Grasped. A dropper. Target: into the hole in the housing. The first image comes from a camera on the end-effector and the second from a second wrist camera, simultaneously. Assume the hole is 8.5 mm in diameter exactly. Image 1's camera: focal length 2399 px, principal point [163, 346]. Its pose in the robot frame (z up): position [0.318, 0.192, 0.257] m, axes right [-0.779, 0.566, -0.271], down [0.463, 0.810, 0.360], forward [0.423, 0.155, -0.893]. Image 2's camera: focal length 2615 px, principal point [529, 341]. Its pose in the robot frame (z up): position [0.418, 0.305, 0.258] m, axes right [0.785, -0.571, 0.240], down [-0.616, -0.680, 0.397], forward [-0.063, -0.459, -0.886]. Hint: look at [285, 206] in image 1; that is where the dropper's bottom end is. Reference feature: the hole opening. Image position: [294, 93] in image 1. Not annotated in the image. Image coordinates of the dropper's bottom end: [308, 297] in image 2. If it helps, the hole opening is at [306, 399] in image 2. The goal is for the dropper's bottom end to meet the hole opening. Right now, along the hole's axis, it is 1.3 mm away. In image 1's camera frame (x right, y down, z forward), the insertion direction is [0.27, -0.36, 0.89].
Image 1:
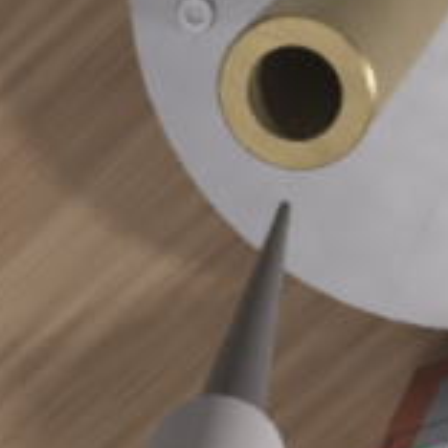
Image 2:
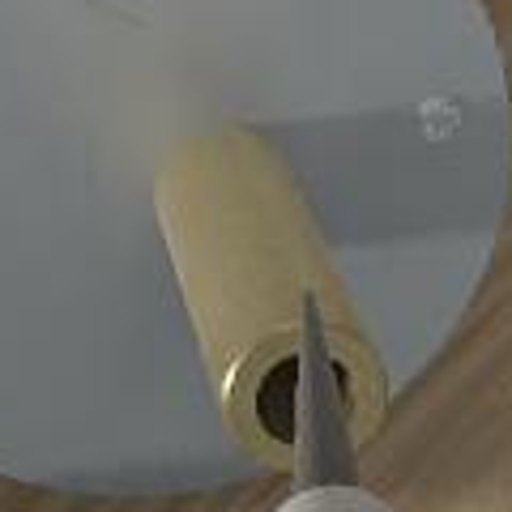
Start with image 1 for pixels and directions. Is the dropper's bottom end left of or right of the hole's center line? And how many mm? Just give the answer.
0.3 mm left
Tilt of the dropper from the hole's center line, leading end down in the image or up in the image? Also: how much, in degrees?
3 degrees up
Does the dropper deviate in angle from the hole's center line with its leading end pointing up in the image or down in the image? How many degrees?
3 degrees up
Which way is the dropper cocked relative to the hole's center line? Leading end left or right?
Left
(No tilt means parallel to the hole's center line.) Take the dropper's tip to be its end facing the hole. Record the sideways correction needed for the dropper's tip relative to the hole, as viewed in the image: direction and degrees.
Right, 7°
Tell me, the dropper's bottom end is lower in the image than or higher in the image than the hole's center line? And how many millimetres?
9.8 mm lower
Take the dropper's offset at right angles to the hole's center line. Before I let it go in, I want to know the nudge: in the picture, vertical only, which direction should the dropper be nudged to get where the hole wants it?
Up
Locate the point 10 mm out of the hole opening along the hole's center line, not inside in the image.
[267, 126]
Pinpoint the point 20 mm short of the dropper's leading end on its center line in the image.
[260, 298]
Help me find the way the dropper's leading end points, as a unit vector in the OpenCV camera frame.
[0.14, -0.41, 0.90]
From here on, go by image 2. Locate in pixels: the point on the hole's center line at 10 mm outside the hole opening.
[326, 451]
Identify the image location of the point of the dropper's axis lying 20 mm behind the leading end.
[317, 390]
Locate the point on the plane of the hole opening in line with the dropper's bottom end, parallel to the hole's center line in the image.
[305, 291]
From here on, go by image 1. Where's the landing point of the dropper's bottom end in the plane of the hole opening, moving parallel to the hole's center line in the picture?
[288, 202]
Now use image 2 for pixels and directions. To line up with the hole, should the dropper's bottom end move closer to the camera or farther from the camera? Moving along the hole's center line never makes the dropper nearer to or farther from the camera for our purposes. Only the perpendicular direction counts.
Farther
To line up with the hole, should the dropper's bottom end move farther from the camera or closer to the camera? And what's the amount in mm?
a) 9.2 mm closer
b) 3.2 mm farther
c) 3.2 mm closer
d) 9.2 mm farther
d
